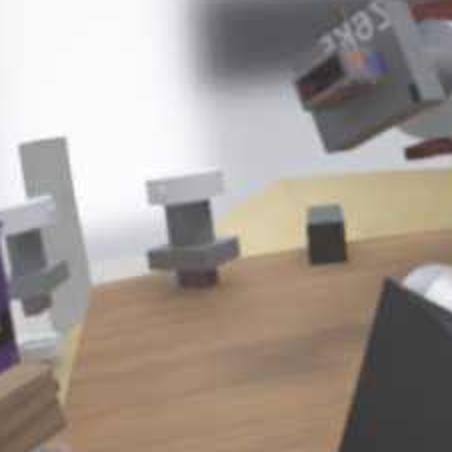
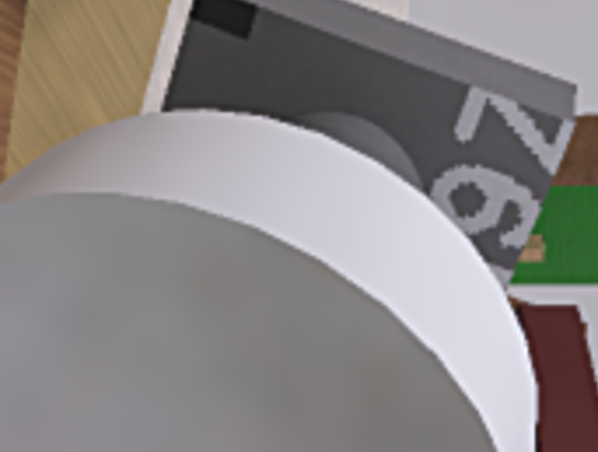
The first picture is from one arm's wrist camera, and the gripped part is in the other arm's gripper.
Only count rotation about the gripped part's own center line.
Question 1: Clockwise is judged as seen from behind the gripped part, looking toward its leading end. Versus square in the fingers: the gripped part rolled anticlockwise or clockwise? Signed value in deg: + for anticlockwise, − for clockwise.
-16.8

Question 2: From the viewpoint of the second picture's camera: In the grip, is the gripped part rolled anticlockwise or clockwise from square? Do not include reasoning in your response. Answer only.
clockwise

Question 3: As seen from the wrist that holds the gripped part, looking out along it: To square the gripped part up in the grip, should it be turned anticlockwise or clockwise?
anticlockwise
